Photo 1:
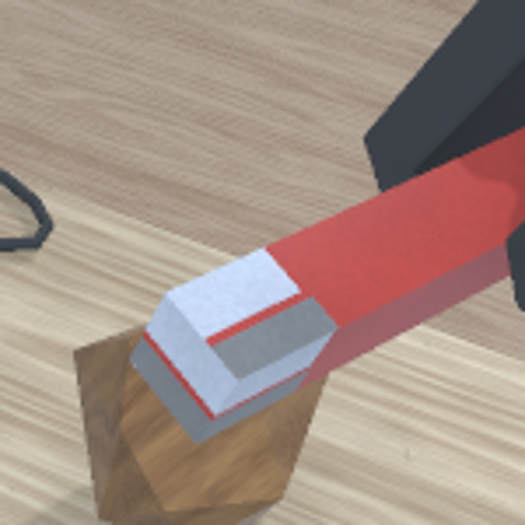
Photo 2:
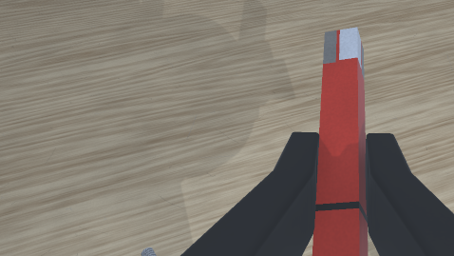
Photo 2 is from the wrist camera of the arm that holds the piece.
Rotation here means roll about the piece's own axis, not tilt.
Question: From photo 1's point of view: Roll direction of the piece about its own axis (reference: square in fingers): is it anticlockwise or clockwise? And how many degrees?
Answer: 13° clockwise
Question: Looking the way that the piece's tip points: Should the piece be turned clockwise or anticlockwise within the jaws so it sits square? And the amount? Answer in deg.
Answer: 13° clockwise
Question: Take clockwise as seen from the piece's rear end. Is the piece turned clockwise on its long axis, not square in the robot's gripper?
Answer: no
